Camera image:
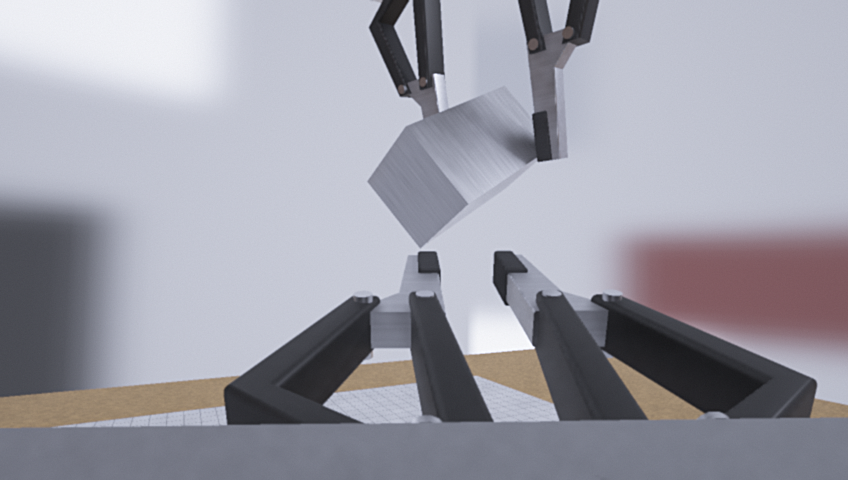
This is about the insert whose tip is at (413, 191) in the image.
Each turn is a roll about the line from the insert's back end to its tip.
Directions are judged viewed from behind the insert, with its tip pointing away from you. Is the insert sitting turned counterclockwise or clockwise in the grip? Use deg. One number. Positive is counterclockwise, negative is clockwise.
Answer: -30
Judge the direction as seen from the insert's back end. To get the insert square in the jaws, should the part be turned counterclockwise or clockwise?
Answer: Counterclockwise
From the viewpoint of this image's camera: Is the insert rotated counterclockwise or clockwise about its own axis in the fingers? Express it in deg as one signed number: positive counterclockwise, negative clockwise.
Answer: 30
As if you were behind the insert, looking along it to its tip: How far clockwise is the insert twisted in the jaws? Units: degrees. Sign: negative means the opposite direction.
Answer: 30
